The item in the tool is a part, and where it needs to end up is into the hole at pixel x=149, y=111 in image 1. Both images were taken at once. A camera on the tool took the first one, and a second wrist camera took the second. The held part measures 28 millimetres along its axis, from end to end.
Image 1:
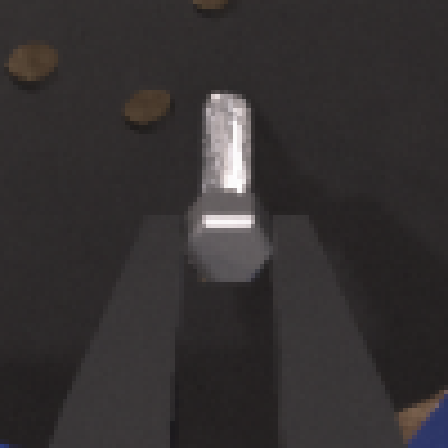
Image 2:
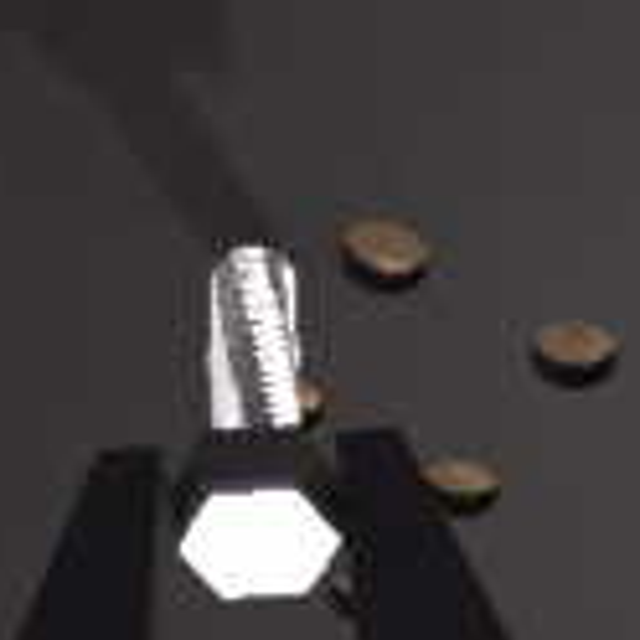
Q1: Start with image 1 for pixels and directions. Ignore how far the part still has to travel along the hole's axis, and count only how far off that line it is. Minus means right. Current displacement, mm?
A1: -9.1 mm
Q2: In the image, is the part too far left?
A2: No
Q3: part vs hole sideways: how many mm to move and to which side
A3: 9.1 mm, left
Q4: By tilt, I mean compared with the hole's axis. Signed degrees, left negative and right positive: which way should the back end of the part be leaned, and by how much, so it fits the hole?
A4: +14°
